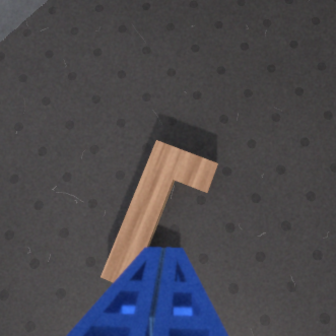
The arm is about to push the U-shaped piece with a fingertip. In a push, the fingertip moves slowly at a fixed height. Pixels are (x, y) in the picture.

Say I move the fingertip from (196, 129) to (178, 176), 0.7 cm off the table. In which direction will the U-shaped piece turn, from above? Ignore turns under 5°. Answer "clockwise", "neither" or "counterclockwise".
neither
